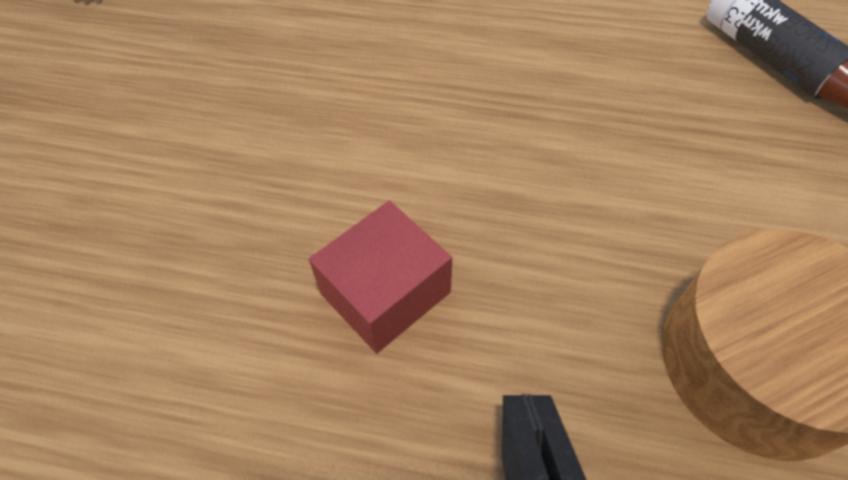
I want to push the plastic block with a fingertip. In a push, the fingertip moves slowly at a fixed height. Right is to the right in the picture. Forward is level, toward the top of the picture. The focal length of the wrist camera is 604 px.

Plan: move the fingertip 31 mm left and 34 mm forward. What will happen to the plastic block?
It slides along with almost no turn.
